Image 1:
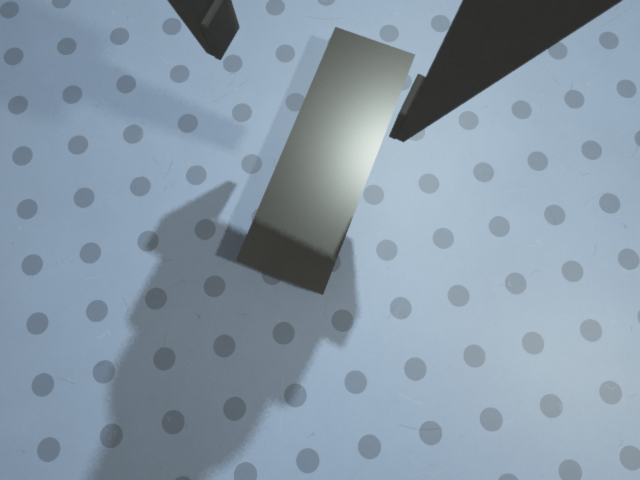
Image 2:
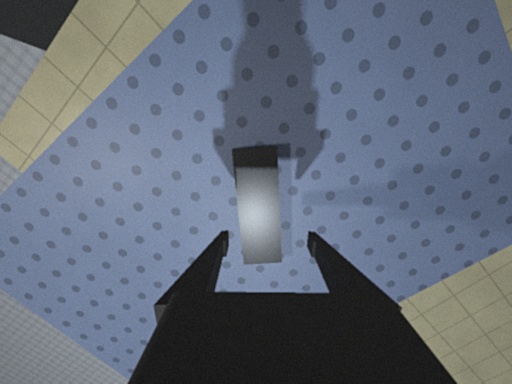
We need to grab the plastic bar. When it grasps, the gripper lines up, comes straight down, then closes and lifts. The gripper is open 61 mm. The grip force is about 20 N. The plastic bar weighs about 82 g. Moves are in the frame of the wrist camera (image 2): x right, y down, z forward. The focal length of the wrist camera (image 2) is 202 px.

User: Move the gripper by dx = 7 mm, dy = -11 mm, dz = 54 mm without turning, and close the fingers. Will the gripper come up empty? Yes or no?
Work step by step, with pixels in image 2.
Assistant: Open fingertips: (242, 215) and (301, 215)
Their height above the table: 22 mm
Way in: clear.
Between the pads: nothing. They close 6 mm short of it.
Answer: Yes

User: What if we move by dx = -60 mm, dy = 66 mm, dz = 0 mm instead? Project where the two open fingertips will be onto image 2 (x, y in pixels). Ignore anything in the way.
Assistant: (152, 321) and (230, 322)

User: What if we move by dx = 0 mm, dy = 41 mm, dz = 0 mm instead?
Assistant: (229, 289) and (307, 290)

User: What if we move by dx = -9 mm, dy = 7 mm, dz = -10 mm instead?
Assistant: (214, 250) and (298, 250)

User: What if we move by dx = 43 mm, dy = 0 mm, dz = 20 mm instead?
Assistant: (281, 232) and (350, 233)
